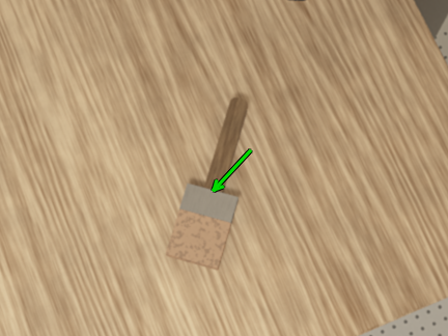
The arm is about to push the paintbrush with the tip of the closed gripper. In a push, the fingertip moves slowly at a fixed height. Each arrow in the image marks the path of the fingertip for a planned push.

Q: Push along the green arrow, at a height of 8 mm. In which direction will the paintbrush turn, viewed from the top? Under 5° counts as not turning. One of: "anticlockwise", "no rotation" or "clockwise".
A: anticlockwise
